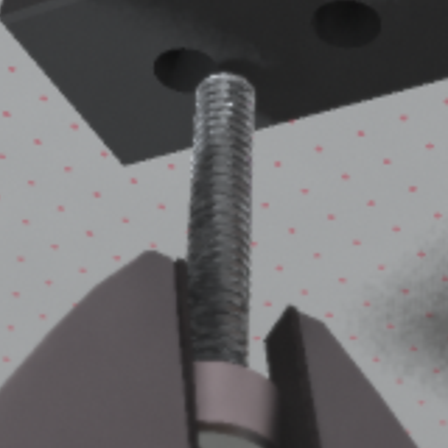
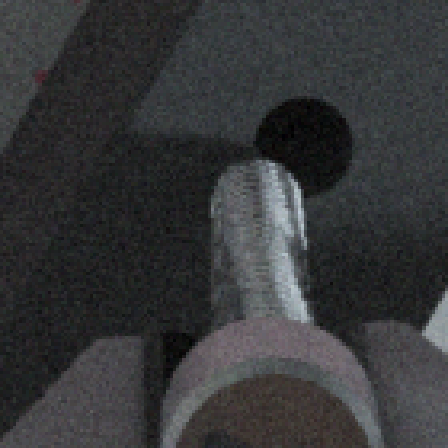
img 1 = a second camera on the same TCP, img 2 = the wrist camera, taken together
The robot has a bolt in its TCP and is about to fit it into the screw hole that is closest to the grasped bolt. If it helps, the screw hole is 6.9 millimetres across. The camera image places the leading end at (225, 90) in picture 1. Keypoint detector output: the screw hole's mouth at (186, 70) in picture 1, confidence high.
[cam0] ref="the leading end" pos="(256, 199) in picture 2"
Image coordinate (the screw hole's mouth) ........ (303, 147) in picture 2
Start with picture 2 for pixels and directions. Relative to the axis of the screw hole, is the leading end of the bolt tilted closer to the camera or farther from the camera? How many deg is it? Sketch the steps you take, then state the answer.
If it were straight, the bolt would be seen about 19° from end-on
It's seen about 20° from end-on
Its tail end leans 20 - 19 = 1° farther from the camera, so its leading end points closer to the camera
So: Closer, 1°

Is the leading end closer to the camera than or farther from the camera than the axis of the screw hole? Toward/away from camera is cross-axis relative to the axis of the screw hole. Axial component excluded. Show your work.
Picture 2: leading end at (256, 199), screw hole at (303, 147)
Picture 1: leading end at (225, 90), screw hole at (186, 70)
Let g be the gap along the axis, d the offset away from picture 2's camera, and s the offset to the right in picture 2
s ≈ -4.0 mm
In picture 2 it looks 2.2 mm out along the axis: 0.31 g + 0.95 d + 0.04 s = 2.2
In picture 1 it looks 1.4 mm out along the axis: 0.76 g - 0.64 d - 0.12 s = 1.4
Solving: g = 2.6 mm, d = 1.6 mm
So: Farther

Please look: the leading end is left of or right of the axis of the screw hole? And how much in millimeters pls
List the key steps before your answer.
Leading end at (256, 199), screw hole at (303, 147)
Gap along the axis ≈ 2.6 mm
Pushed straight in, it lands at (253, 187)
Its miss has a component of 58.0 px left
Scale that way ≈ 14.64 px/mm
Offset = 58.0 / 14.64 = 4.0 mm
So: Left, 4.0 mm
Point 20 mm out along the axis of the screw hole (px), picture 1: (161, 241)
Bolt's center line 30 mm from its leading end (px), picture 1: (212, 375)
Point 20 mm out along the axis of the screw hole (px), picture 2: (334, 252)
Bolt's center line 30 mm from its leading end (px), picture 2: (268, 406)
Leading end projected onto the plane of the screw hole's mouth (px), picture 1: (228, 70)

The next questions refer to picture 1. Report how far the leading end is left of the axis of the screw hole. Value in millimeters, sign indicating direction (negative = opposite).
-4.2

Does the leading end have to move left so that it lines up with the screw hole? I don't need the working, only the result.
Yes
